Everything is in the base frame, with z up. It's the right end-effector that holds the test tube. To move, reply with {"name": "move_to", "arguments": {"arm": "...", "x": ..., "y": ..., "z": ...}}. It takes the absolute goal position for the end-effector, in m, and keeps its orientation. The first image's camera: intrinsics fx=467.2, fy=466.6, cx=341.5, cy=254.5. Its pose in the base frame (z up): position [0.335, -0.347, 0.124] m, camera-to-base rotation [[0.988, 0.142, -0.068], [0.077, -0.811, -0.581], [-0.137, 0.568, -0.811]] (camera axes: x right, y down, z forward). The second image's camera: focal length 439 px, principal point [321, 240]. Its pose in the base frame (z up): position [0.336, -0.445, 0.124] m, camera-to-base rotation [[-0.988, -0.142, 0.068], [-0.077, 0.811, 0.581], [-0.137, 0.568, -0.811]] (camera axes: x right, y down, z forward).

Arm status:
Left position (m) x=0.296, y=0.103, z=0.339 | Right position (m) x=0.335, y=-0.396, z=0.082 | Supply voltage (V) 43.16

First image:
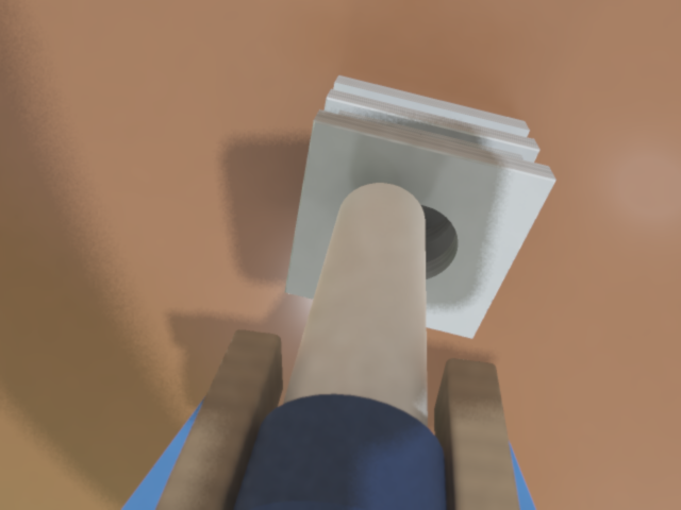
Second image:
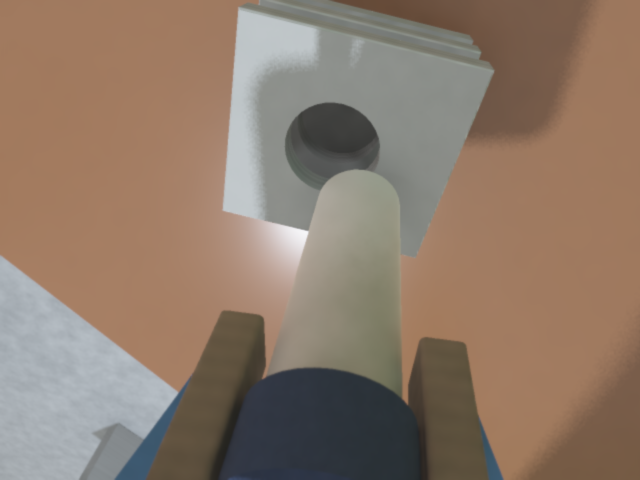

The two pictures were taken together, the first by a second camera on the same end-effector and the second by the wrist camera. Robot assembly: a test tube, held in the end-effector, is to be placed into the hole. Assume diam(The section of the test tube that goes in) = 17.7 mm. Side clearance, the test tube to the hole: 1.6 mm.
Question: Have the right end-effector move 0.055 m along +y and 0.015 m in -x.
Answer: {"name": "move_to", "arguments": {"arm": "right", "x": 0.320, "y": -0.341, "z": 0.082}}
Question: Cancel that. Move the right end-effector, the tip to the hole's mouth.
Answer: {"name": "move_to", "arguments": {"arm": "right", "x": 0.342, "y": -0.405, "z": 0.076}}
